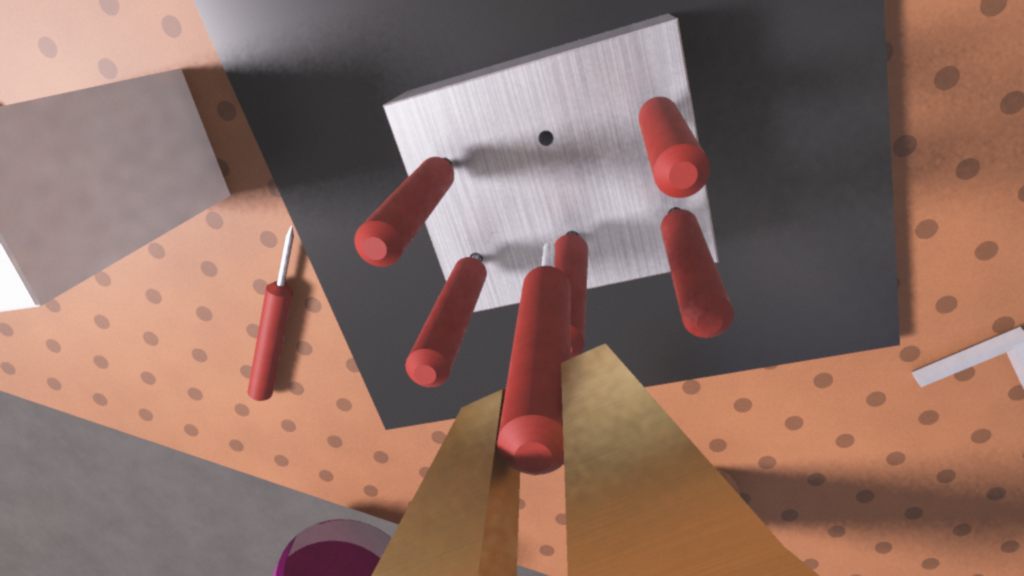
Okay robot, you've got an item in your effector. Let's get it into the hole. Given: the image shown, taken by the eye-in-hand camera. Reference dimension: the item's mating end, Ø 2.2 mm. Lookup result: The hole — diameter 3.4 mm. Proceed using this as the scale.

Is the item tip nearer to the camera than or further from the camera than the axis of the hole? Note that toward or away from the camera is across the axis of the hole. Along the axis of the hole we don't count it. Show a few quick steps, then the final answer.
Tip at [549, 241], hole at [546, 138]
Gap along the axis ≈ 24.3 mm
Pushed straight in, it lands at [557, 203]
Its miss has a component of 60.1 px further from the camera
Scale that way ≈ 4.36 px/mm
Offset = 60.1 / 4.36 = 13.8 mm
Answer: further
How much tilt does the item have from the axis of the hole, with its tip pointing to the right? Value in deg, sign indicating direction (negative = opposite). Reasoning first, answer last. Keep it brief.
Tip at [549, 241]
50 mm back along its center line: [539, 378]
If it were straight, that would be at [522, 385]
The difference has a component of 14.8 px to the right
At about 7.93 px/mm, that's 14.8 / 7.93 = 1.9 mm
Its tail end leans asin(1.9 / 50) = 2° that way, so its tip points to the left
Answer: -2
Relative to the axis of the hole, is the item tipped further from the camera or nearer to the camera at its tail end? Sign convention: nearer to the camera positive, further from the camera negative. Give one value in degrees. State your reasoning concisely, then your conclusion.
Tip at [549, 241]
50 mm back along its center line: [539, 378]
If it were straight, that would be at [522, 385]
The difference has a component of 10.6 px nearer to the camera
At about 6.6 px/mm, that's 10.6 / 6.6 = 1.6 mm
Its tail end leans asin(1.6 / 50) = 2° that way, so its tip points further from the camera
Answer: 2
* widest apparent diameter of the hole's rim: 16 px
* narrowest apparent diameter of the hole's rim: 15 px
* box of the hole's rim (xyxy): [538, 130, 553, 145]
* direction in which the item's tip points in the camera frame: [0.08, -0.42, 0.91]
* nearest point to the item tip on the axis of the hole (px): [536, 167]
